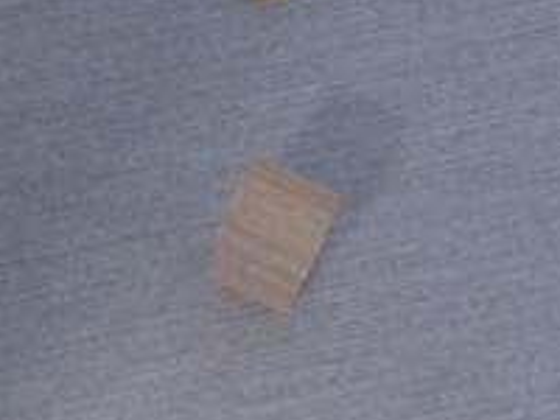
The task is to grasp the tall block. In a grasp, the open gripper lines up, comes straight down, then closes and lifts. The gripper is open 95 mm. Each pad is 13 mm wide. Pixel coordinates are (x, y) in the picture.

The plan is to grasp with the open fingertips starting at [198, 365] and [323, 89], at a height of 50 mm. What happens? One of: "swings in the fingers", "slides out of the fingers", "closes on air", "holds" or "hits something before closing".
holds
